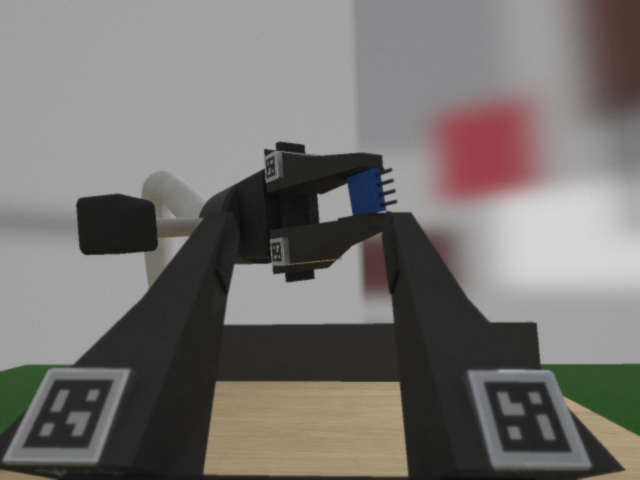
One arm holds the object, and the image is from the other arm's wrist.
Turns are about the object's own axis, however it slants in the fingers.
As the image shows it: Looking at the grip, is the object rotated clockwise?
No
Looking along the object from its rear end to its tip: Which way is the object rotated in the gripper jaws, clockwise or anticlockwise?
Clockwise
